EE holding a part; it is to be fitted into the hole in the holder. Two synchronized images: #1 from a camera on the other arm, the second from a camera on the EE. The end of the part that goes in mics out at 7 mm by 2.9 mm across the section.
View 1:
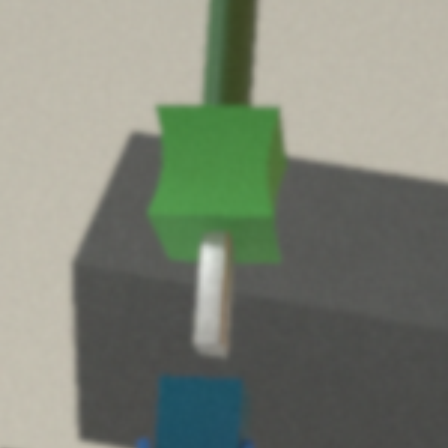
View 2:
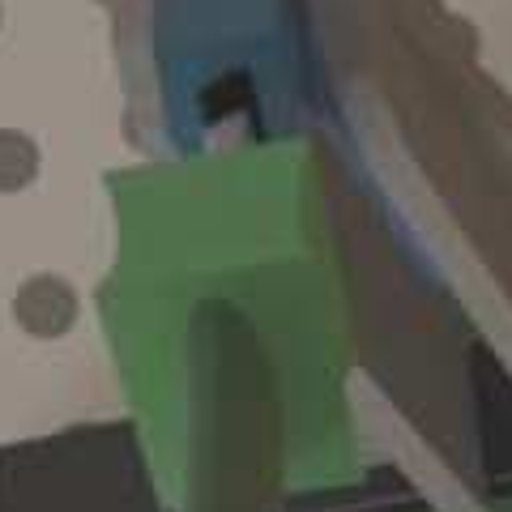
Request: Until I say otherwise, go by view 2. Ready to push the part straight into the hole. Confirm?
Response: Yes. It's lined up and straight, so push it straight in.
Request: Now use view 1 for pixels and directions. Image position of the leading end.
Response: (210, 349)
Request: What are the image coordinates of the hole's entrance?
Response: (207, 386)
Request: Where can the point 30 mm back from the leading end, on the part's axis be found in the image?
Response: (229, 62)
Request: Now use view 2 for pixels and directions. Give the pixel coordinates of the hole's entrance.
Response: (233, 119)
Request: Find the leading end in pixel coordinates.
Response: (235, 154)
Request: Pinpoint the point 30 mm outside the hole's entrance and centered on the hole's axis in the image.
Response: (232, 440)
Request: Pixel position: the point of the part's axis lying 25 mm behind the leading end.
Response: (233, 423)
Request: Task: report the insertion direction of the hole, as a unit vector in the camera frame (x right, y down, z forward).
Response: [0.00, -0.65, 0.76]
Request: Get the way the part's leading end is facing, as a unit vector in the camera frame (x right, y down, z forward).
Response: [0.00, -0.64, 0.77]
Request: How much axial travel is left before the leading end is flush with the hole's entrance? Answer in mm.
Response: 3.8 mm
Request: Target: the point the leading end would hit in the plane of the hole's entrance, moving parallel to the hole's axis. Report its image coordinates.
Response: (235, 119)
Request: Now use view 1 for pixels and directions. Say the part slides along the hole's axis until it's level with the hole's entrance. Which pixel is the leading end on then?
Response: (208, 386)
